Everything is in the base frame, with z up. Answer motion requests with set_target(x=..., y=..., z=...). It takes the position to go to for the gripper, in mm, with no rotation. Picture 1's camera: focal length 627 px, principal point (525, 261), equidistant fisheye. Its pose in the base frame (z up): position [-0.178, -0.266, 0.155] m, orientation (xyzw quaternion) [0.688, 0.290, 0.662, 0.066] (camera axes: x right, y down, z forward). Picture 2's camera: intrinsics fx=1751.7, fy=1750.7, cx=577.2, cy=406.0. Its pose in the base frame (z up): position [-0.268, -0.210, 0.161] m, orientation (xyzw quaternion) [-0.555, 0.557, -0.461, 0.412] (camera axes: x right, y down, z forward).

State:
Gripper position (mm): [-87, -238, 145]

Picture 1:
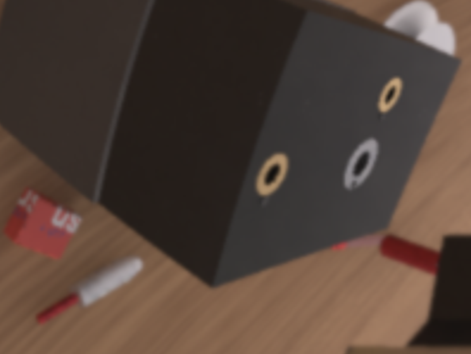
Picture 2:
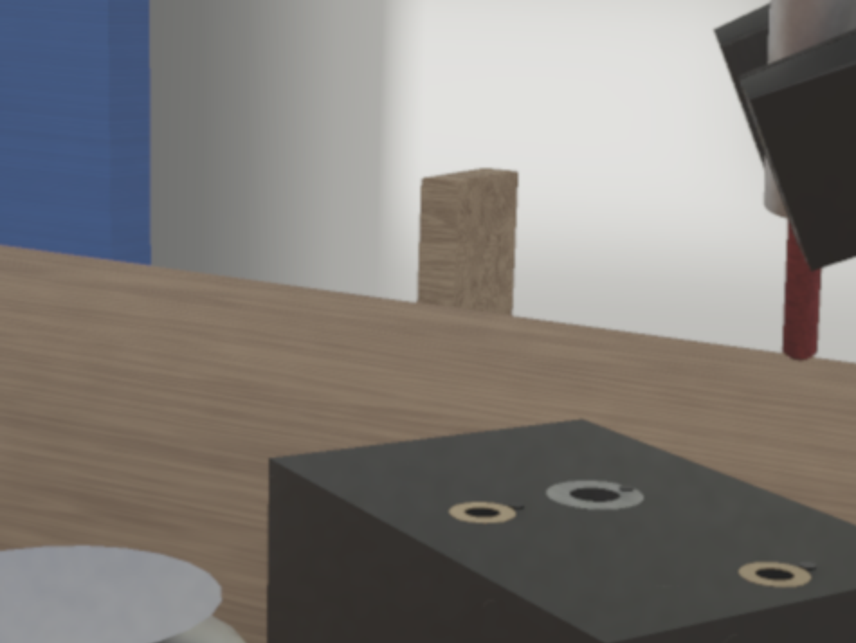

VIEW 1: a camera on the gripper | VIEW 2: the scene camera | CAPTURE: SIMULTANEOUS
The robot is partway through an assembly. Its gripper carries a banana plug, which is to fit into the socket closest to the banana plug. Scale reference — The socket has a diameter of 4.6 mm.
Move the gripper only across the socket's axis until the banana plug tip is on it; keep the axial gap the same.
set_target(x=-87, y=-237, z=145)
